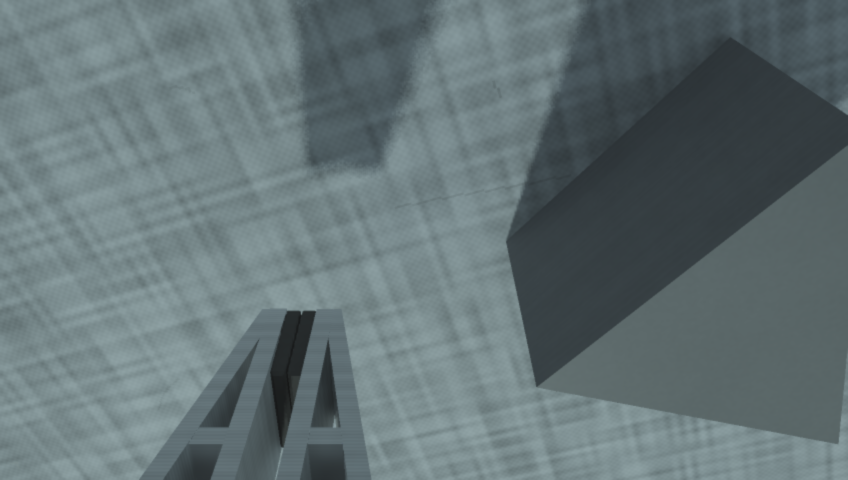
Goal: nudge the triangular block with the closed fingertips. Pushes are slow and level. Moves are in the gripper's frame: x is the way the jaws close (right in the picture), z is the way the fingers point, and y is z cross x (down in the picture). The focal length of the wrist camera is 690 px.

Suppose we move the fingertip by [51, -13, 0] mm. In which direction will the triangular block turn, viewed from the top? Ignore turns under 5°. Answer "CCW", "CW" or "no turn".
CCW

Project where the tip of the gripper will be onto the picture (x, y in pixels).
[642, 276]

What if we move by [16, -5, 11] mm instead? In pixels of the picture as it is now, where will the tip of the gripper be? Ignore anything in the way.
[406, 281]

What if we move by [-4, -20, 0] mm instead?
[262, 235]
